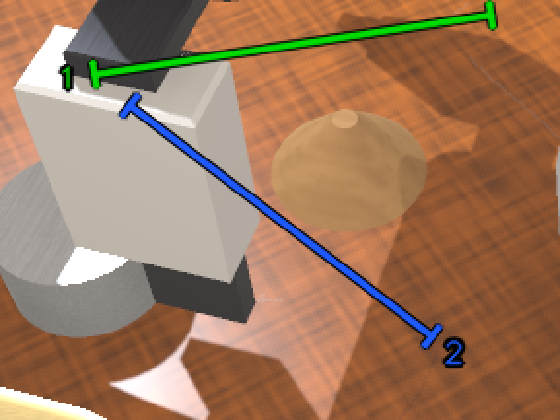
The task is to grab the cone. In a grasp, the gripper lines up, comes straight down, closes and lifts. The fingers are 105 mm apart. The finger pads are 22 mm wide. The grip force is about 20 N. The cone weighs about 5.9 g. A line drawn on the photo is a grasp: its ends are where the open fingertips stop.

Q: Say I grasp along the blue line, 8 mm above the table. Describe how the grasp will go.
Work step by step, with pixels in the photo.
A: Open fingertips: [130, 105] and [431, 336]
Way in: clear.
Between the pads: nothing. They close 4 mm to the side of it.
Answer: The fingers miss it, and close on air.
